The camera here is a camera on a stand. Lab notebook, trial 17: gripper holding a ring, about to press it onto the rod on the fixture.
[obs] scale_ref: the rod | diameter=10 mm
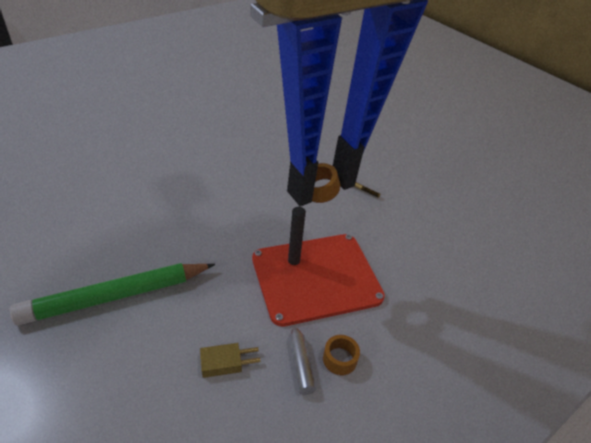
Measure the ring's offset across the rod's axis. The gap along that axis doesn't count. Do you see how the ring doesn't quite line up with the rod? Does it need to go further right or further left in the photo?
It needs to go further left.

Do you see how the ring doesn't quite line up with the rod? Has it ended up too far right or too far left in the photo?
It's ended up too far right.

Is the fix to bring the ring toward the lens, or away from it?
Away from the lens, 9.4 mm.

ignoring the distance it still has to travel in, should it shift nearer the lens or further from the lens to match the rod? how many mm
further from the lens, 9.4 mm

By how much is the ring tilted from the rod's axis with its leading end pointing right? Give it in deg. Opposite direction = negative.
17

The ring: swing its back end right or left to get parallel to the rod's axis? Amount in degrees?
17° right

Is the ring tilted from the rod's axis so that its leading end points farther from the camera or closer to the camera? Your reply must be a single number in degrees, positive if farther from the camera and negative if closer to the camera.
10

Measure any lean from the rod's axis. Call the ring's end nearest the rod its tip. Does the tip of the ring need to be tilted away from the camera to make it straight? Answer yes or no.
no
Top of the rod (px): (299, 210)
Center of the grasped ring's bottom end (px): (322, 189)
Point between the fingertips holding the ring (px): (321, 188)
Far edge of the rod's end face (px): (299, 206)
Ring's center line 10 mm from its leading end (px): (319, 179)
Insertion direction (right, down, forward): [-0.06, 0.72, 0.70]
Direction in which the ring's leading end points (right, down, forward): [0.25, 0.59, 0.77]
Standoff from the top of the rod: 29.3 mm
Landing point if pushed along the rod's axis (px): (318, 221)
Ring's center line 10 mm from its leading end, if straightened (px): (324, 177)
